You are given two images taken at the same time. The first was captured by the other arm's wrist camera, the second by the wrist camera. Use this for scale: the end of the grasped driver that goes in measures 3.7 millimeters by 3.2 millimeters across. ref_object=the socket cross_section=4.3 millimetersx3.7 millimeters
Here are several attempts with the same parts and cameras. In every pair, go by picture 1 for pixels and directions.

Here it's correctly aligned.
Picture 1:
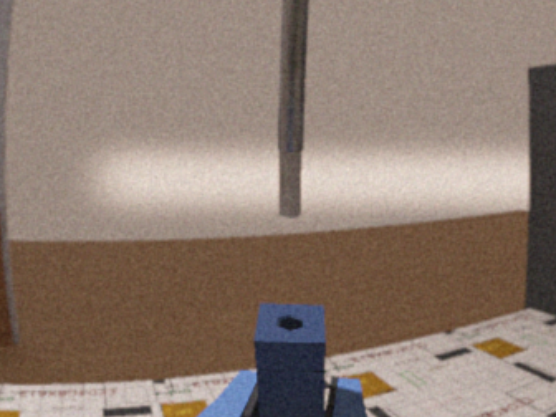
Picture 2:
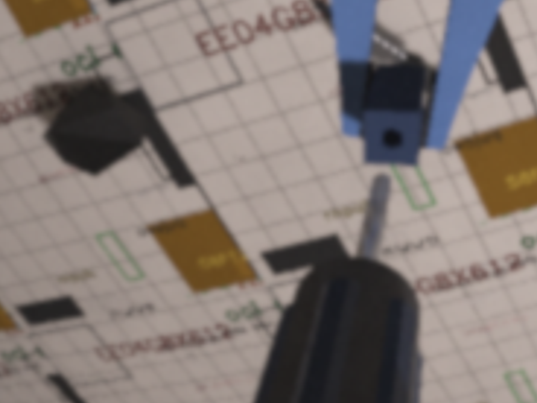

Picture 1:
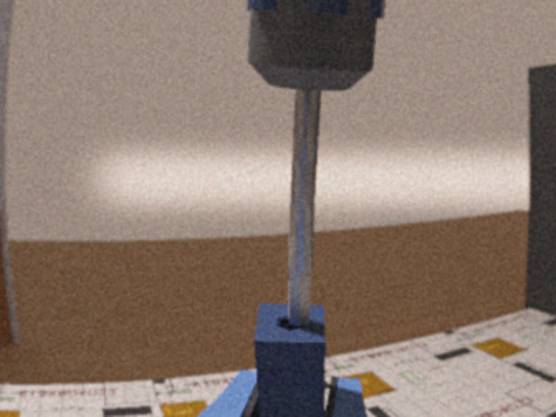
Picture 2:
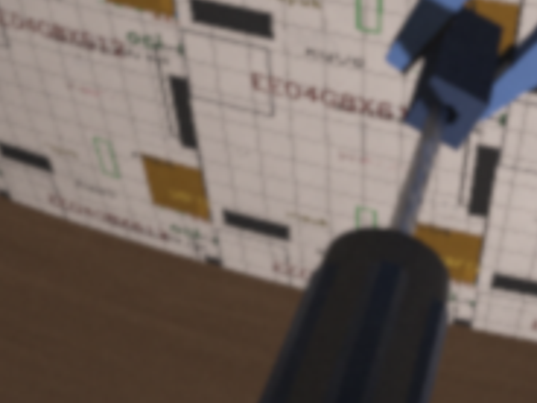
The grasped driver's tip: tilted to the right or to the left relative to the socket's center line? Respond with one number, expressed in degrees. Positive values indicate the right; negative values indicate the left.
-2
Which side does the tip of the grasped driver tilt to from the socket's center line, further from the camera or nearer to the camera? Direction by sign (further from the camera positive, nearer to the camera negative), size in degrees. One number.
0
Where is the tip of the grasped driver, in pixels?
[298, 321]
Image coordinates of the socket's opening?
[290, 322]

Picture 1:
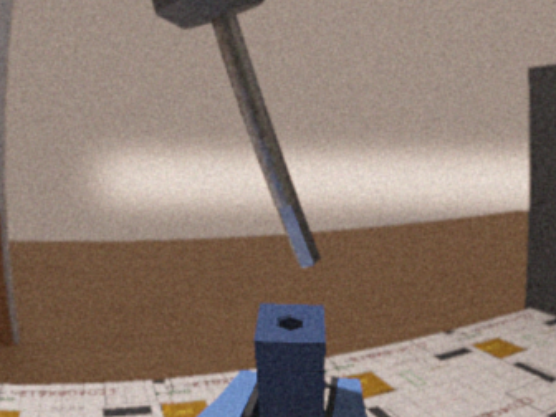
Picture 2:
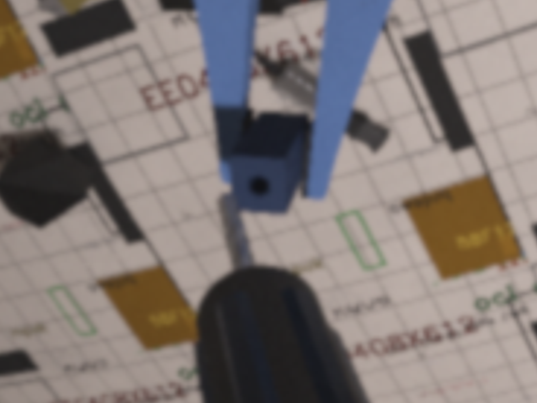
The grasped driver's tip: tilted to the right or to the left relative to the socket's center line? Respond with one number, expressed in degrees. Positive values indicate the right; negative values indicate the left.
20
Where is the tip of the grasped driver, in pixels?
[310, 262]
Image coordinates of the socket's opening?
[290, 322]

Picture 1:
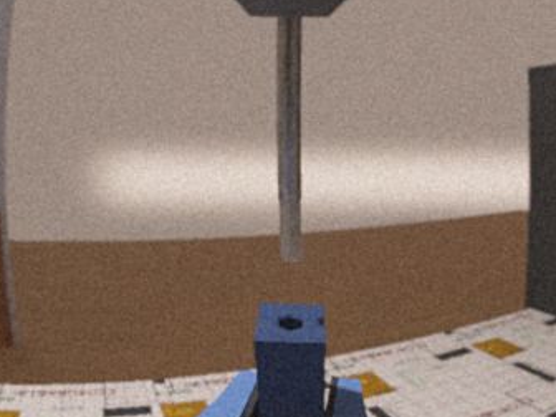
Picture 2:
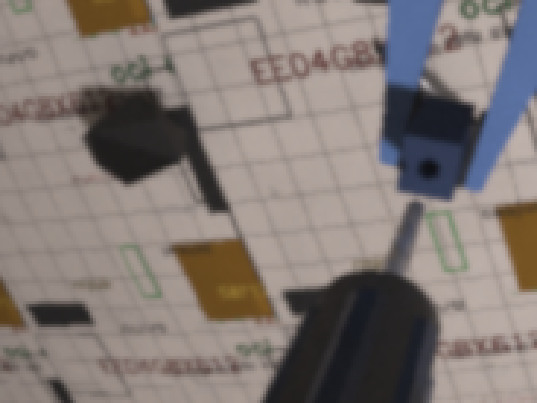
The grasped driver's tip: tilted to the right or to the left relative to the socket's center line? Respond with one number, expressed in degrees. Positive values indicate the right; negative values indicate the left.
2
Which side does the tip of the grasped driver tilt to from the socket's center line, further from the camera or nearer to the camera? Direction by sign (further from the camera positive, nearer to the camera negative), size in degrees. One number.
-1
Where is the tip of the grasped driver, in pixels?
[291, 257]
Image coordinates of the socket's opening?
[290, 322]
